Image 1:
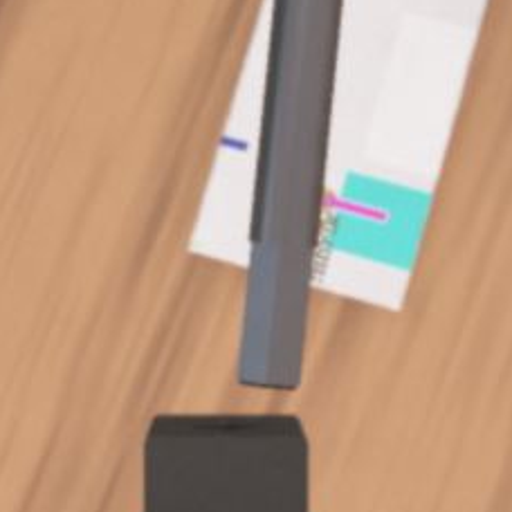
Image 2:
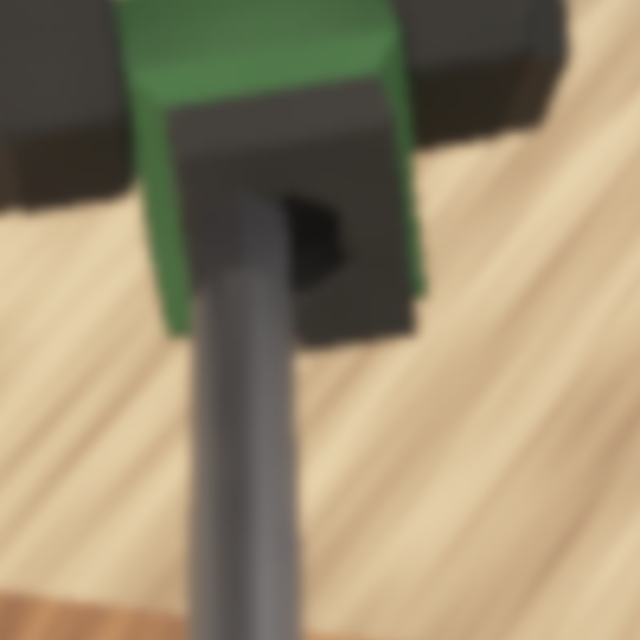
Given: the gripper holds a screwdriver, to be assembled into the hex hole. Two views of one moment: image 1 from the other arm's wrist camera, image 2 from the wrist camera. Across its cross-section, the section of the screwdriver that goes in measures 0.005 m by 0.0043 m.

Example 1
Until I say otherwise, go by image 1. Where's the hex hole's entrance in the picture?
(226, 424)
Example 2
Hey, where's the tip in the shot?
(268, 386)
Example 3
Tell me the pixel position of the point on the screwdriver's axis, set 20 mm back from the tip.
(297, 105)
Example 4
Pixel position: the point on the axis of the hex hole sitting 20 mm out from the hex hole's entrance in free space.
(226, 147)
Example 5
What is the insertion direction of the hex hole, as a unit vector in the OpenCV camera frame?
[0.00, 1.00, -0.01]
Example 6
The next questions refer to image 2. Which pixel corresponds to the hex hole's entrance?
(299, 247)
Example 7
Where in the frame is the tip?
(242, 233)
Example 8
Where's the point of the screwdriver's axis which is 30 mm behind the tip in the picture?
(244, 510)
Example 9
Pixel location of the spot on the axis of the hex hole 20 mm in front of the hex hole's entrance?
(348, 402)
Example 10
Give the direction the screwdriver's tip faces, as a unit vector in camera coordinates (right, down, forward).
[0.01, -0.53, 0.85]
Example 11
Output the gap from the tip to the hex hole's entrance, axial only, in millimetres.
3.1 mm
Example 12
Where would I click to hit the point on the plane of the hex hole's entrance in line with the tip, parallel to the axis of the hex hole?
(236, 211)
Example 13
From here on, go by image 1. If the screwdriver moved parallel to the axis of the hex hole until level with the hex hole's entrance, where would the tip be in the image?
(268, 429)
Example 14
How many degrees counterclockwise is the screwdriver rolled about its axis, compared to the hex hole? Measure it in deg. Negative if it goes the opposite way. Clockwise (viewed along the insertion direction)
-7
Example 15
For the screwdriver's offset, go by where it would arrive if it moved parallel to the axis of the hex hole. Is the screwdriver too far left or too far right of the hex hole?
right
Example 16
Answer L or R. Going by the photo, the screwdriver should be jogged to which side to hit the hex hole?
L
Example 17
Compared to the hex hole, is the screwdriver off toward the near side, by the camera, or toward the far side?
Toward the near side, 2.4 mm.
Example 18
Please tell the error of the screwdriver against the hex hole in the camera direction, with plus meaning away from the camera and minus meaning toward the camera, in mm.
-2.4 mm
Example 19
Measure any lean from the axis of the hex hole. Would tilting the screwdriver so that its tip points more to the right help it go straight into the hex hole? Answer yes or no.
yes
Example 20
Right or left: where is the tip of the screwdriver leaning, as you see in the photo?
left
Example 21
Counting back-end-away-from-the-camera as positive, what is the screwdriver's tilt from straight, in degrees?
2 degrees
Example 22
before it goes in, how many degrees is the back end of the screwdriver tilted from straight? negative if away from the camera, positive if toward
-2°
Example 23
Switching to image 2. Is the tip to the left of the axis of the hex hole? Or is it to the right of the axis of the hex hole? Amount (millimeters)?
left, 2.6 mm
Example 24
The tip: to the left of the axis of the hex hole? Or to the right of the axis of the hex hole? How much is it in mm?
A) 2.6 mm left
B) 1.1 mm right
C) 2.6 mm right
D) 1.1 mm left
A
